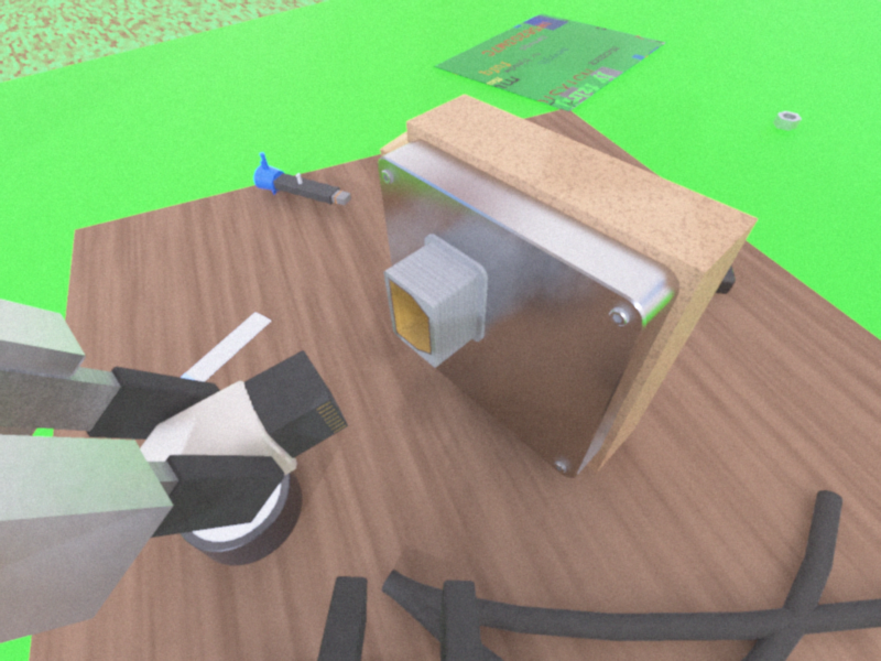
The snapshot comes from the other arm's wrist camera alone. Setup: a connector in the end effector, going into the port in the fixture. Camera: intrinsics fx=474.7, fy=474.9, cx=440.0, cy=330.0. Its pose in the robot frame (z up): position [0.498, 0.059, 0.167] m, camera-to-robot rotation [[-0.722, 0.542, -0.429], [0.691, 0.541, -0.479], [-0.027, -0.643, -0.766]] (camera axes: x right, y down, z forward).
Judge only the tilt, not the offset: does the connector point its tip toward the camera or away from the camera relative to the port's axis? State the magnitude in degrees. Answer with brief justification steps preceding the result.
If it were straight, the connector would be seen about 79° from end-on
It's seen about 93° from end-on
Its rear end leans 93 - 79 = 14° away from the camera, so its tip points toward the camera
So: toward, 14 degrees
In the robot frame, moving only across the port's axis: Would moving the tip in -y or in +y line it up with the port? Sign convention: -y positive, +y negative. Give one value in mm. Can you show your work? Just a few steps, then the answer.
Move down in the image ≈ -2.5 mm, along [0.00, 0.82, -0.57]
Move away from the camera ≈ 0.5 mm, along [0.00, -0.57, -0.82]
y: -2.5 × 0.82 + 0.5 × -0.57 = -2.3 mm
So: 2.3
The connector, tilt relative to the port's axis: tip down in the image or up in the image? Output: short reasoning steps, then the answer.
Tip at [328, 391]
20 mm back along its center line: [256, 432]
If it were straight, that would be at [260, 441]
The difference has a component of 9.2 px up in the image
At about 4.09 px/mm, that's 9.2 / 4.09 = 2.2 mm
Its rear end leans asin(2.2 / 20) = 6° that way, so its tip points down in the image
So: down
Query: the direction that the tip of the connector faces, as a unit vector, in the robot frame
[-0.97, 0.22, 0.12]
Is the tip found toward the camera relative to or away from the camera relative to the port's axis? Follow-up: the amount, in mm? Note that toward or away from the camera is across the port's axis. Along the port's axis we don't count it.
toward, 0.5 mm
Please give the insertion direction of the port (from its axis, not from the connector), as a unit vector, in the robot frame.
[-1.00, 0.00, 0.00]
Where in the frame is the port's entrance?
[410, 321]
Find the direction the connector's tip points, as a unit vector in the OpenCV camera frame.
[0.85, -0.48, 0.22]
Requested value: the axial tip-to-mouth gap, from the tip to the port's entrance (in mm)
30.6 mm
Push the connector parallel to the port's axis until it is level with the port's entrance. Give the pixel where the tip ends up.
[416, 328]
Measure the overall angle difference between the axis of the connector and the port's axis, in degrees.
15 degrees
